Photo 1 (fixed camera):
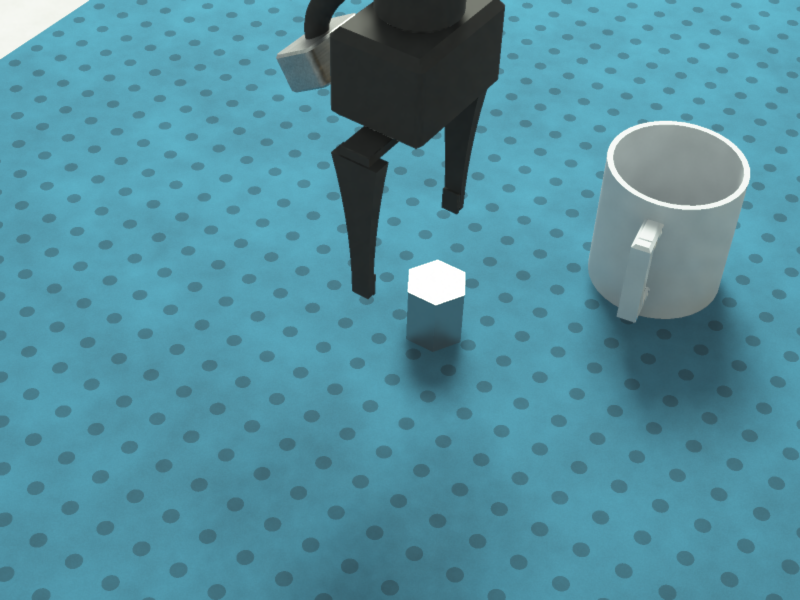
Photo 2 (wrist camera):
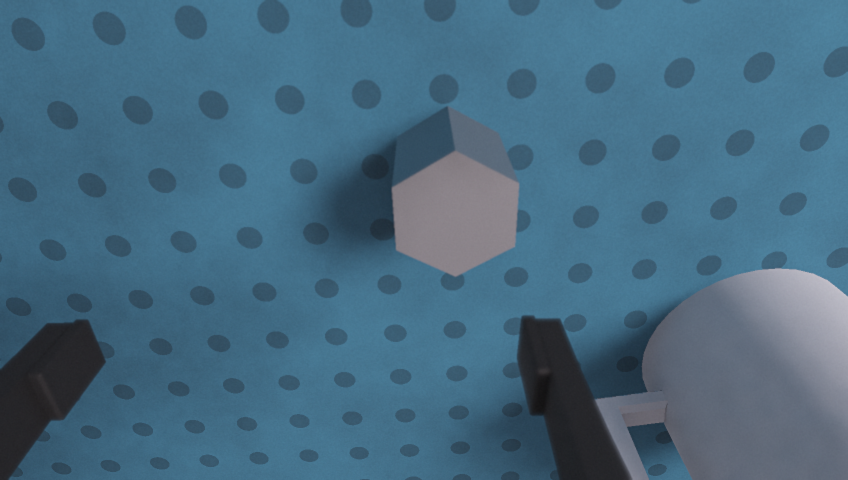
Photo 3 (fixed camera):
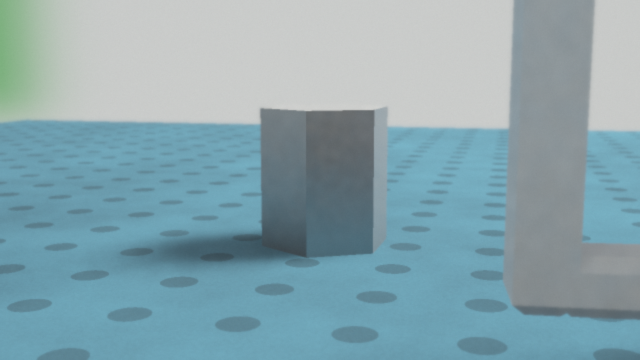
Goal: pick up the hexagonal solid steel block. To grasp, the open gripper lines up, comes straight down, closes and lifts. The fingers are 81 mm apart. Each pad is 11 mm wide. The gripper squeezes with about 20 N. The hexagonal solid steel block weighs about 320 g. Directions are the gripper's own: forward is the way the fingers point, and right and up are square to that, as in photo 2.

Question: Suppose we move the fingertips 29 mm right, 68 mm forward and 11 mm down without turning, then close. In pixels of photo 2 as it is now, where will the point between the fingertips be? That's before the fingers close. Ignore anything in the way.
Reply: (442, 221)

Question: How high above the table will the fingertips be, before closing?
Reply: 22 mm

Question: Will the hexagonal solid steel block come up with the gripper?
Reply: Yes.

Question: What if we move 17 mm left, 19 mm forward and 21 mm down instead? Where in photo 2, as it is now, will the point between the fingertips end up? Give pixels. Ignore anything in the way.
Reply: (264, 354)

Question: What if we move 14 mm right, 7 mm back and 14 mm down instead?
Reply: (384, 418)
